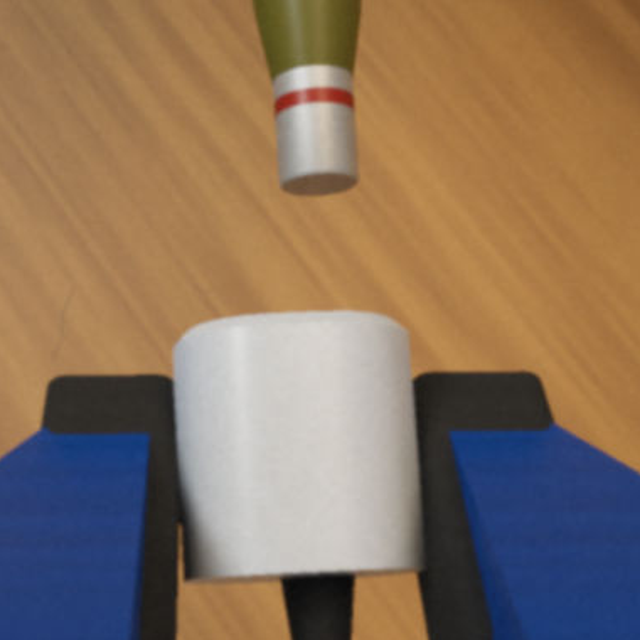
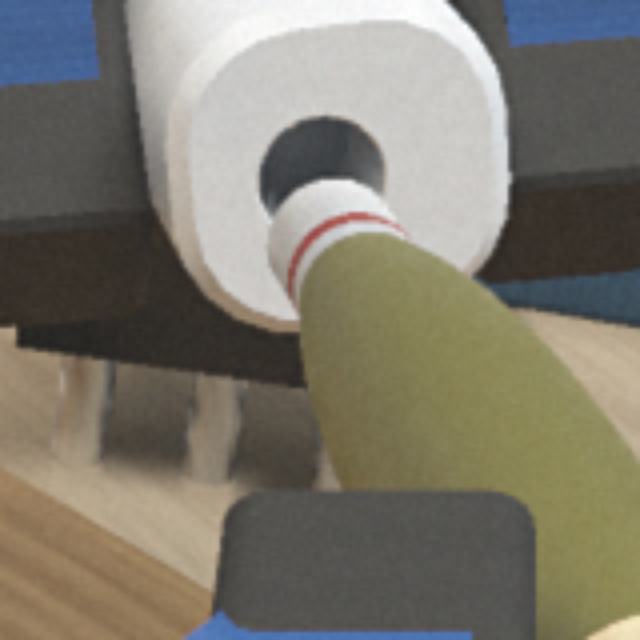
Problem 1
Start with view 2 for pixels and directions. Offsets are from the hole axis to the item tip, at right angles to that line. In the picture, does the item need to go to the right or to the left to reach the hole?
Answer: It needs to go to the right.

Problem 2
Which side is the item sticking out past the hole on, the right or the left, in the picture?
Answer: left

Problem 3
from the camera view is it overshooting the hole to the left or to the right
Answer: to the left

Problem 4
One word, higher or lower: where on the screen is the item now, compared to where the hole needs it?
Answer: higher
